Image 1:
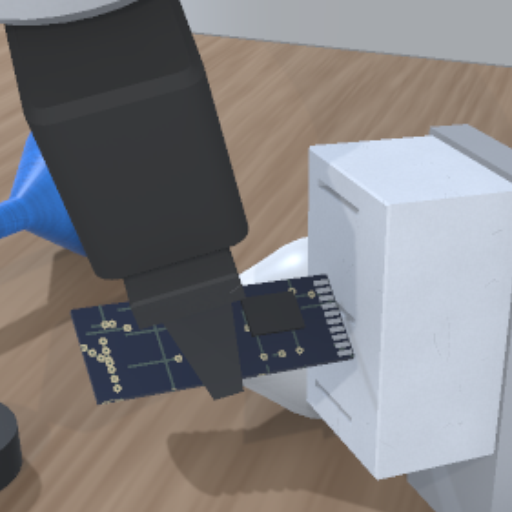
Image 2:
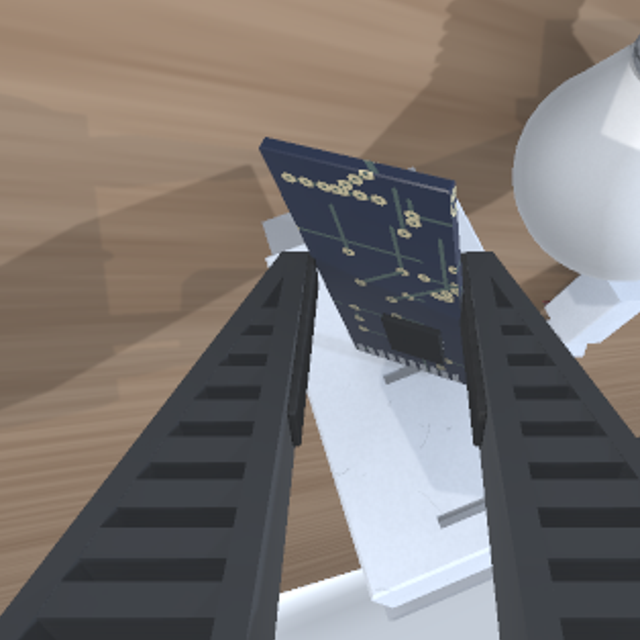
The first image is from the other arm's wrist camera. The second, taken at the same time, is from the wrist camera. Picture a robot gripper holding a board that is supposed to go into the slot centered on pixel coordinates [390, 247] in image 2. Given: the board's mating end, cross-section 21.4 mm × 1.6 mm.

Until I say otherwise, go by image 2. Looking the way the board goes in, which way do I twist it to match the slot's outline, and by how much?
Counterclockwise, 41°

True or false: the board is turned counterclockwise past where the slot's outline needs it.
False

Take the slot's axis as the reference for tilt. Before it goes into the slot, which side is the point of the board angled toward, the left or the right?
It's angled toward the right.

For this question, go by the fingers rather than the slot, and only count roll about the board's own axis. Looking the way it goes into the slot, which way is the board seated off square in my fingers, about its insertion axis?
Clockwise

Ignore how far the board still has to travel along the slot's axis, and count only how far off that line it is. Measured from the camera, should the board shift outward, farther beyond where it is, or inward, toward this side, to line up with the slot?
Outward

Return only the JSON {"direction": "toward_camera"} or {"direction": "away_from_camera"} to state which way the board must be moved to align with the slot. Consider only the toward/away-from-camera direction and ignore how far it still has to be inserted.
{"direction": "away_from_camera"}
